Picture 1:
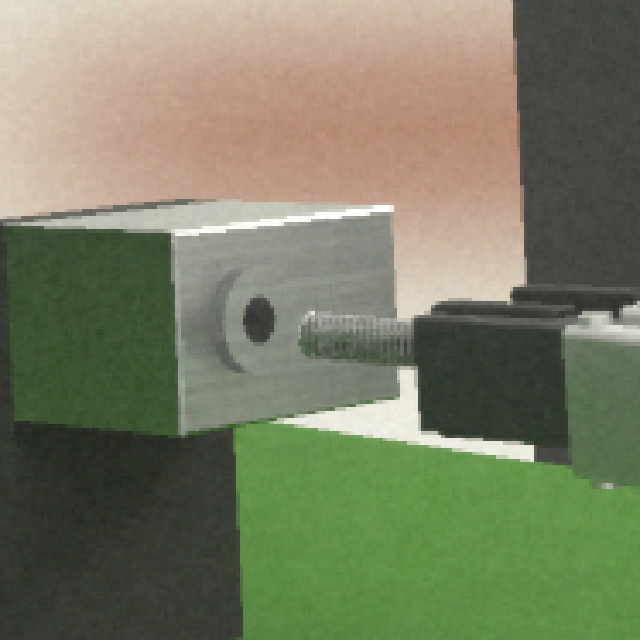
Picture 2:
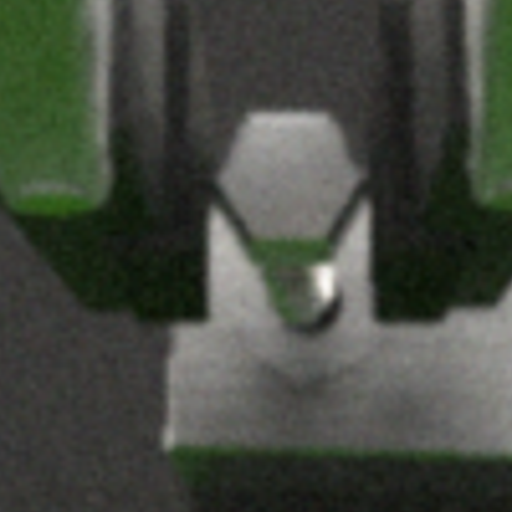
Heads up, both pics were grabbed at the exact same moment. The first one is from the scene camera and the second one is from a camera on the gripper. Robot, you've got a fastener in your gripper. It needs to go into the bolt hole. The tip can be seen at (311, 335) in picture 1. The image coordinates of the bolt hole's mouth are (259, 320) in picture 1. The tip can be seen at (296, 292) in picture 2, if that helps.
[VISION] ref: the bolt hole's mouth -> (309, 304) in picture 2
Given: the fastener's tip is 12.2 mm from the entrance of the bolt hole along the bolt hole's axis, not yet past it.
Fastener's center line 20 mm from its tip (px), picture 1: (407, 344)
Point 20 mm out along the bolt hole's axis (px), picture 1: (353, 326)
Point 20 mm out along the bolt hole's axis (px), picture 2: (310, 259)
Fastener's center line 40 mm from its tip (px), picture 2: (289, 183)
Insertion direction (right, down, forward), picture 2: [0.03, 0.11, 0.99]
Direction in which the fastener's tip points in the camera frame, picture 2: [0.04, 0.09, 1.00]
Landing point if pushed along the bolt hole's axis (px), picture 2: (296, 317)
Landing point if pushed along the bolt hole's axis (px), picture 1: (254, 331)
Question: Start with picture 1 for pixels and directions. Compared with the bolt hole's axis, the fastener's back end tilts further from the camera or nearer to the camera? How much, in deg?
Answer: Nearer, 1°
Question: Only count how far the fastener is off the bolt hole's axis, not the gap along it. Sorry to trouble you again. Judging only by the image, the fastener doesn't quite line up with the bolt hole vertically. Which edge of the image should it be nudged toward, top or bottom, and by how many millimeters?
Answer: Top, 2.0 mm
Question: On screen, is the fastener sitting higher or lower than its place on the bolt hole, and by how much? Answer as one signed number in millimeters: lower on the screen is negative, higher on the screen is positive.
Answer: -2.0 mm
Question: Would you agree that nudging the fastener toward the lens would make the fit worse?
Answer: Yes
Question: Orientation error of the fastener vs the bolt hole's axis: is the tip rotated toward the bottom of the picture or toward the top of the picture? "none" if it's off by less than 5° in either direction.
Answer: none
